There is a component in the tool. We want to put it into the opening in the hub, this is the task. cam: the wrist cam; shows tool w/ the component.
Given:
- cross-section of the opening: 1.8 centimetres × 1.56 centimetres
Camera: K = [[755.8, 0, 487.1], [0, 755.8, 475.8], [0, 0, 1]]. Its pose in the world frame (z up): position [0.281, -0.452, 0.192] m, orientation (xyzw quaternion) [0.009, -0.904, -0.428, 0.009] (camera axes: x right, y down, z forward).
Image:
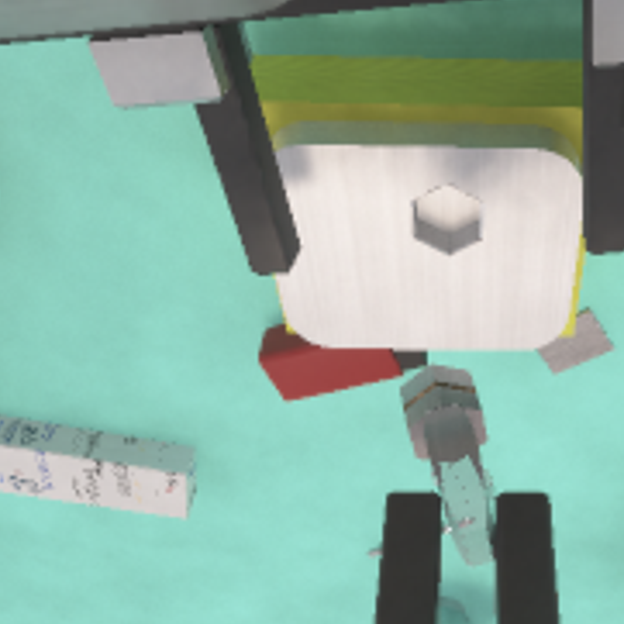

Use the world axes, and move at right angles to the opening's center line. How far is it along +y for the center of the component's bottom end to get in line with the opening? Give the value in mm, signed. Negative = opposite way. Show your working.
Move right ≈ 0.5 mm, along [-1.00, 0.06, 0.00]
Move farther from the camera ≈ -1.5 mm, along [0.06, 1.00, 0.00]
y: 0.5 × 0.06 + -1.5 × 1.0 = -1.5 mm
Final answer: -1.5
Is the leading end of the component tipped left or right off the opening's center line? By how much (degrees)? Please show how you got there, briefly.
Leading end at (437, 392)
30 mm back along its center line: (469, 515)
If it were straight, that would be at (431, 523)
The difference has a component of 37.5 px right
At about 6.19 px/mm, that's 37.5 / 6.19 = 6.1 mm
Its tail end leans asin(6.1 / 30) = 12° that way, so its leading end points left
Final answer: 12° left
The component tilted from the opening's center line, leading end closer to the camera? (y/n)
No
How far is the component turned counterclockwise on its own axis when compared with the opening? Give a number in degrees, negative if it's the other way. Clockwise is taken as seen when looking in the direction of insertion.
8
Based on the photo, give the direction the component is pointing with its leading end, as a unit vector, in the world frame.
[0.20, 0.05, -0.98]
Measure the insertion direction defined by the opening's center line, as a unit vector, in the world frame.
[0.00, 0.00, -1.00]
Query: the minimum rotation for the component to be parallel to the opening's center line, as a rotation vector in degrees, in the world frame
[-3, 12, 0]
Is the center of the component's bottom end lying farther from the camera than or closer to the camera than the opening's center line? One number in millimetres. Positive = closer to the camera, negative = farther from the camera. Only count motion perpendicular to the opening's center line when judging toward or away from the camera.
-1.5
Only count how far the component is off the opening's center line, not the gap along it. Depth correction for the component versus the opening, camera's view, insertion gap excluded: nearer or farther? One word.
nearer
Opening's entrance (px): (447, 220)
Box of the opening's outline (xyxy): [413, 187, 481, 252]
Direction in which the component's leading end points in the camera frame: [-0.21, -0.73, 0.65]
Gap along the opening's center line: 55.1 mm
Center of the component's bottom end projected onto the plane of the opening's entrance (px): (445, 226)
